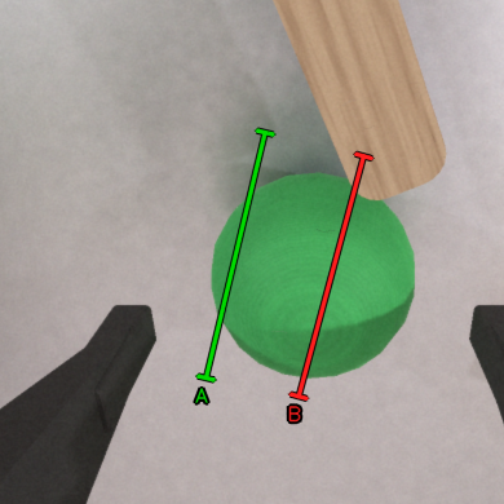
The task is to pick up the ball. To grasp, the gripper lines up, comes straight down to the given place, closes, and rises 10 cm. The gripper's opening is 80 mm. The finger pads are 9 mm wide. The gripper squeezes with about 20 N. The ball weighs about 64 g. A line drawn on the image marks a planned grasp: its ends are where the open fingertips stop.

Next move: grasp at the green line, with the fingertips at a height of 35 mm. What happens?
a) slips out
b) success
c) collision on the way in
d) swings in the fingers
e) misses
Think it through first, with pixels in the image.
Open fingertips: (206, 378) and (265, 132)
Way in: clear.
The fingers overlap it by 17 mm from their tips.
They meet a corner or a slope.
That's too steep for friction to hold.
Answer: a
